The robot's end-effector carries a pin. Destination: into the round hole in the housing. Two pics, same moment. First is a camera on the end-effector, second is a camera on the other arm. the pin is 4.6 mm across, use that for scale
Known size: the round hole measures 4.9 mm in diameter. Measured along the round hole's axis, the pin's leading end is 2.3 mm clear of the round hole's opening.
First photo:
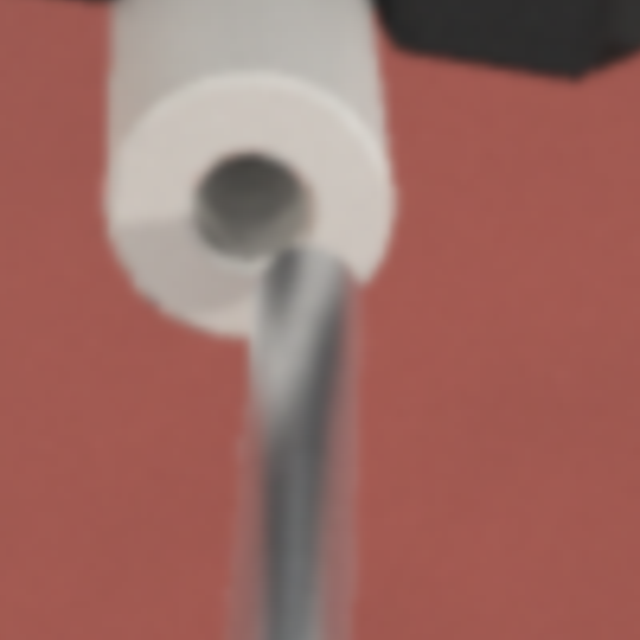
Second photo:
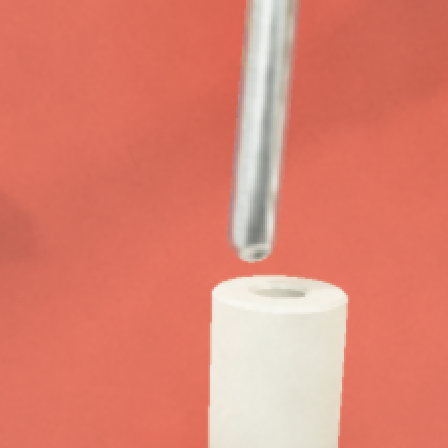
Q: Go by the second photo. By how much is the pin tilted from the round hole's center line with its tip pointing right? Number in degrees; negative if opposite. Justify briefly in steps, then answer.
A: Tip at (249, 260)
10 mm back along its center line: (260, 146)
If it were straight, that would be at (254, 145)
The difference has a component of 6.4 px right
At about 11.51 px/mm, that's 6.4 / 11.51 = 0.6 mm
Its tail end leans asin(0.6 / 10) = 3° that way, so its tip points left
Answer: -3

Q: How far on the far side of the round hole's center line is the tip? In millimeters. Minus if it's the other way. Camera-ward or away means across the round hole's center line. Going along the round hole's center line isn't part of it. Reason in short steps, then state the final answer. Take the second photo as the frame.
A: The second photo: tip at (249, 260), round hole at (280, 290)
The first photo: tip at (309, 278), round hole at (250, 211)
Let g be the gap along the axis, d the offset away from the second photo's camera, and s the offset to the right in the second photo
s ≈ -2.8 mm
In the second photo it looks 2.6 mm out along the axis: 0.97 g + 0.24 d = 2.6
In the first photo it looks 2.9 mm out along the axis: 0.4 g + 0.89 d - 0.22 s = 2.9
Solving: g = 2.3 mm, d = 1.5 mm
Answer: 1.5

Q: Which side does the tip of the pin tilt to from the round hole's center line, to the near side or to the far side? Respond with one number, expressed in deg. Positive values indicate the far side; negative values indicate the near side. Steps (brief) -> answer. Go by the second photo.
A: If it were straight, the pin would be seen about 78° from end-on
It's seen about 77° from end-on
Its tail end leans 78 - 77 = 1° to the near side, so its tip points to the far side
Answer: 1
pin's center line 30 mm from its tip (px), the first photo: (289, 615)
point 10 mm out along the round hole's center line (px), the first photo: (254, 312)
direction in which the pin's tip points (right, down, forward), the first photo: [0.02, -0.54, 0.84]
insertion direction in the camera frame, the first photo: [-0.03, -0.55, 0.83]
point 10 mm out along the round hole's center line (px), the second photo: (285, 176)
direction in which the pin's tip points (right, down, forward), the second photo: [-0.10, 0.91, 0.41]
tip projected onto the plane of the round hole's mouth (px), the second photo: (249, 285)
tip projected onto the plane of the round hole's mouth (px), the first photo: (307, 256)
